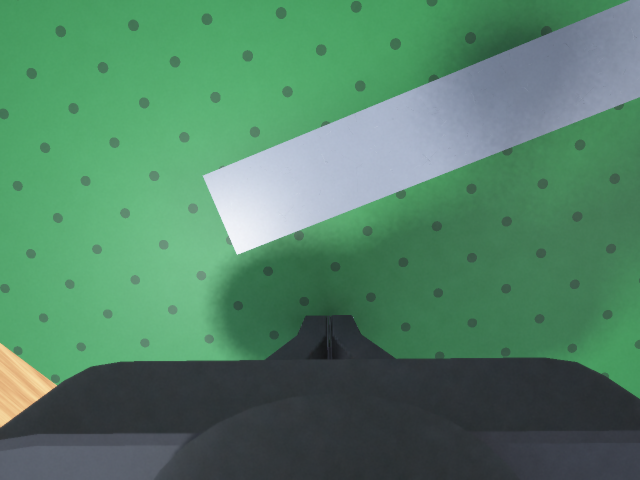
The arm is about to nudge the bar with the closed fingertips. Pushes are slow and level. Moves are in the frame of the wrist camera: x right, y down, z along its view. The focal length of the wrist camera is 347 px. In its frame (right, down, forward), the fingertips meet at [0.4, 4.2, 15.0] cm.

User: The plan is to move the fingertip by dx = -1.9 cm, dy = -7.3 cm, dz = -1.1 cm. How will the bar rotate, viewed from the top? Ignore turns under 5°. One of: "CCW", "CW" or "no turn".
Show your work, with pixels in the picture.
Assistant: The push goes from [329, 337] to [282, 162].
In the picture, it goes mostly up.
The center of mass is at [414, 139]. Projected to the push's height, it's at [407, 143].
The push's line passes left of the center of mass.
Pushing up, left of the center of mass, turns it clockwise.
Answer: CW
